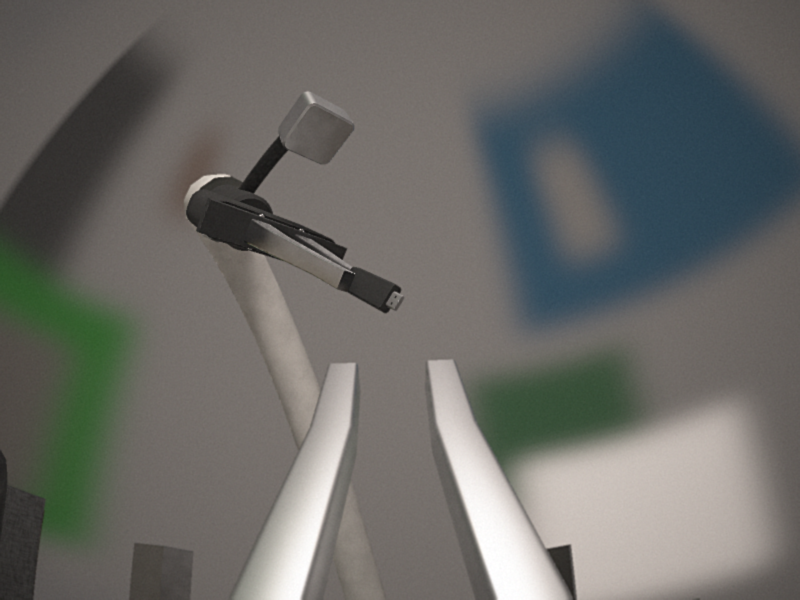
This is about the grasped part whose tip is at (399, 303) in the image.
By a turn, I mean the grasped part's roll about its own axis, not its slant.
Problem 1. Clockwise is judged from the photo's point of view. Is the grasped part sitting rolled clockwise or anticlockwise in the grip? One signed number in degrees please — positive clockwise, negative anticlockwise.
13

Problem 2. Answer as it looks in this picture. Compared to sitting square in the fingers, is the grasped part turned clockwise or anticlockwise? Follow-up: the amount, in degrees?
Clockwise, 13°
